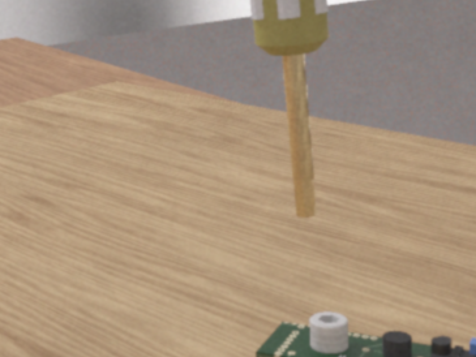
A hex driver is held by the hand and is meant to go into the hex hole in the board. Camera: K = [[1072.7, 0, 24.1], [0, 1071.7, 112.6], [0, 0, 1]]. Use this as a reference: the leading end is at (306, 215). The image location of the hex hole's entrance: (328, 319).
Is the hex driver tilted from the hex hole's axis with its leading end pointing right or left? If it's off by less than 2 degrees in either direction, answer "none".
right
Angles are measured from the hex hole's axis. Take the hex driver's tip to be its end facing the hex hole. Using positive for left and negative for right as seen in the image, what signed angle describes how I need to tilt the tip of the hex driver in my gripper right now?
3.0°
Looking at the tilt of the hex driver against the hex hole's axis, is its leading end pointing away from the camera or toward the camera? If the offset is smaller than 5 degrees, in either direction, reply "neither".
neither
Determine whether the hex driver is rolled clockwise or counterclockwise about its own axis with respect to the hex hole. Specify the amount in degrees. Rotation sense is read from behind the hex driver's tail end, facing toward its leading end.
Unclear from this view: probably between 1.0 degrees counterclockwise and 29.0 degrees counterclockwise. I'd look again from closer, or from another side.
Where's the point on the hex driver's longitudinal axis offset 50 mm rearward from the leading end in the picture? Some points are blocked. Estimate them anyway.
(290, 28)
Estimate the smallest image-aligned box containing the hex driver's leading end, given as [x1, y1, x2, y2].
[296, 212, 316, 218]
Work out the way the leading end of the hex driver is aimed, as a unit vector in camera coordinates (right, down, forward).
[0.13, 0.97, 0.19]
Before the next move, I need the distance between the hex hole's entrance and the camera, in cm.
30.8 cm
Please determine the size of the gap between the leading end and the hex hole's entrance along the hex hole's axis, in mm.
30.1 mm
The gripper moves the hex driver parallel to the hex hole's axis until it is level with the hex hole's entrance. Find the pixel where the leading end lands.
(309, 320)
